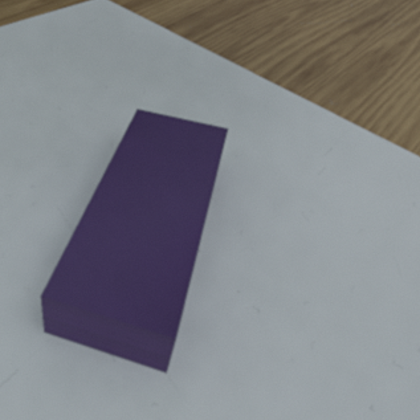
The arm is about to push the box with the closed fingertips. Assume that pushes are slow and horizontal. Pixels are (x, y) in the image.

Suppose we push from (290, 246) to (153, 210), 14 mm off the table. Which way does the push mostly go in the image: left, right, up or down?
left

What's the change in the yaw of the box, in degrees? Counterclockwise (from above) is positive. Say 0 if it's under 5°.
0
